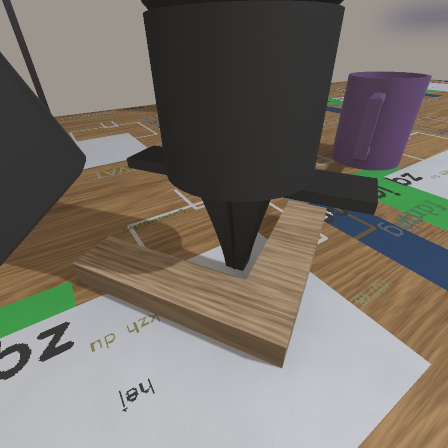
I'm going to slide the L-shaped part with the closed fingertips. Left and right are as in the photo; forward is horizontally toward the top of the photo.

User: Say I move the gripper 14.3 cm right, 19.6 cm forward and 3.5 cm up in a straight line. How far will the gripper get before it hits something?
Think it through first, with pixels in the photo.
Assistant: Path of the gripper's tip: [237, 263] to [354, 122]
Height above the table: 0.7 cm to 4.3 cm
After 3.4 cm, a finger hits the L-shaped part at [275, 224].
Answer: About 3.4 cm
